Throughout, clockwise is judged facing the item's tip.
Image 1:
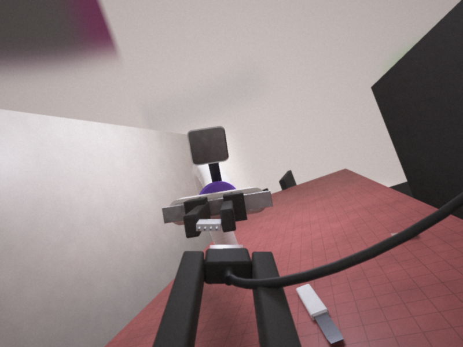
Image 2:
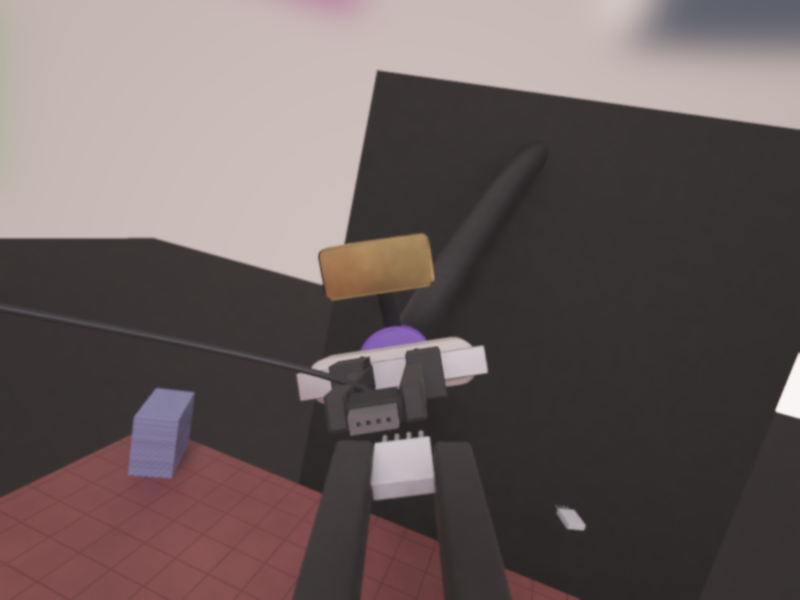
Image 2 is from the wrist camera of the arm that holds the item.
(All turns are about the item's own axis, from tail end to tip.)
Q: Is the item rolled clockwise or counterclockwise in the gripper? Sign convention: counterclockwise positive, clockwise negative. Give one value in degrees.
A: -8.3
